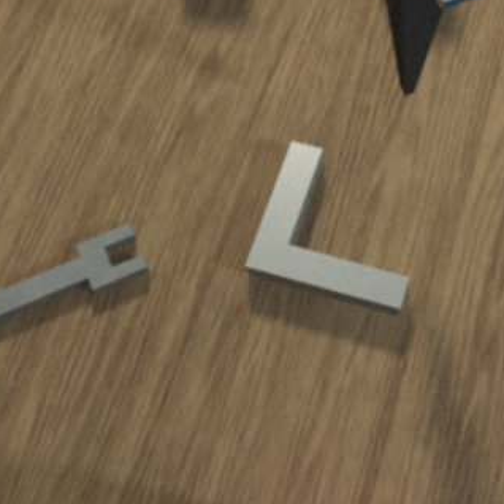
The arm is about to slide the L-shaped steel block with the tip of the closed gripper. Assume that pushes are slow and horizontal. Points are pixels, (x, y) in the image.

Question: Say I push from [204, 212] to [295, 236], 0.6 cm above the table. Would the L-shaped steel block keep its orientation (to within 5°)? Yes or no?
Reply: Yes
